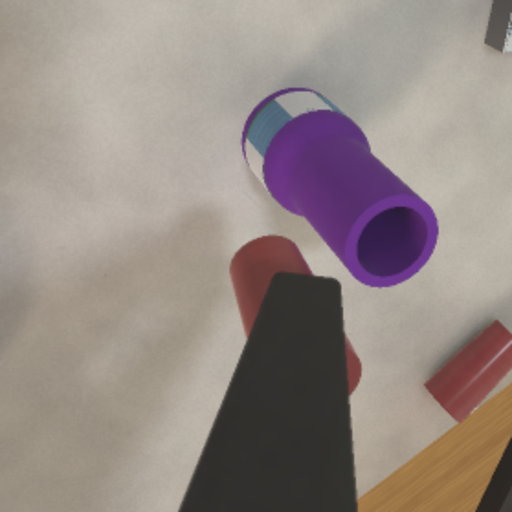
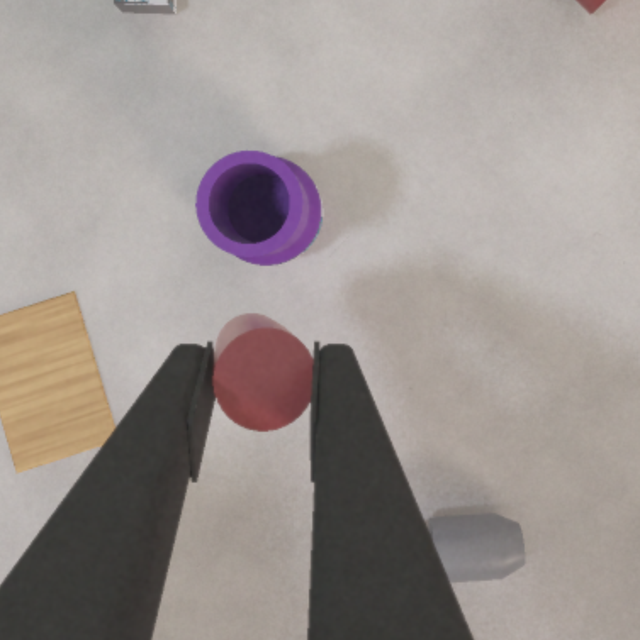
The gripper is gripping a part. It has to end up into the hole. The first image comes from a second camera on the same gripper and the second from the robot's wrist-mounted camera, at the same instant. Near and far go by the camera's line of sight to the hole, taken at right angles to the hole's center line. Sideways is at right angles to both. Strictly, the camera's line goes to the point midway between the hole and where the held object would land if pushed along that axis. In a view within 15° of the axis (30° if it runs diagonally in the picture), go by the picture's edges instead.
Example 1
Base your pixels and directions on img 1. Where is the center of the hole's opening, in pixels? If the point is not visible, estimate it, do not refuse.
(392, 242)

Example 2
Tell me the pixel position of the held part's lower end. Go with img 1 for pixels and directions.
(265, 264)

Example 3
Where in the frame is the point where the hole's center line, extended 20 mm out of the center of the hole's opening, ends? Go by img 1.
(430, 281)

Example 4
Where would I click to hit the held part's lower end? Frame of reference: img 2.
(251, 348)

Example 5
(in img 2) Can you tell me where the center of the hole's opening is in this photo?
(249, 203)

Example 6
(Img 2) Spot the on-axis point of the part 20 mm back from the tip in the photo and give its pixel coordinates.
(258, 363)

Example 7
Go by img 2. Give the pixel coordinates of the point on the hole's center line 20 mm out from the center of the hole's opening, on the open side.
(239, 199)

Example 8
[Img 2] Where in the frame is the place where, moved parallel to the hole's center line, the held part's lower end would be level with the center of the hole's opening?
(252, 347)

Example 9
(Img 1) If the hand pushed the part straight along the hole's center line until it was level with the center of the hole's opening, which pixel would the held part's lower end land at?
(261, 257)

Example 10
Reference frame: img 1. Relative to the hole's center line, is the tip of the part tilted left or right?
Right

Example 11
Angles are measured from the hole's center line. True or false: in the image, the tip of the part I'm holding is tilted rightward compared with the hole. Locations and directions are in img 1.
True

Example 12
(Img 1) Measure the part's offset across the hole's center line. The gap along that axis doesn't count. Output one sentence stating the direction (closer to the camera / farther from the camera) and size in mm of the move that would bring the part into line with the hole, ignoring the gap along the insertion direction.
Move it 21.5 mm farther from the camera.

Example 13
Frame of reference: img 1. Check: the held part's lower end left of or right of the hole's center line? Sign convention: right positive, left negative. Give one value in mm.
-26.8

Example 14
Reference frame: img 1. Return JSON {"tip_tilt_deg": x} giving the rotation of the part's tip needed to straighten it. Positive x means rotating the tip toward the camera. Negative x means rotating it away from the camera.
{"tip_tilt_deg": -6}

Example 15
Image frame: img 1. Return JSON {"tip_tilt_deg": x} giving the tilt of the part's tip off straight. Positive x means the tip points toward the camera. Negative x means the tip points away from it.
{"tip_tilt_deg": 6}

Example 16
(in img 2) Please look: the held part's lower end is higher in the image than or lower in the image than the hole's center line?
Lower

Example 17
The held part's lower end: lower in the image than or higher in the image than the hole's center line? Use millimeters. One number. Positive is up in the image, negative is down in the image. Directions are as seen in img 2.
-34.3
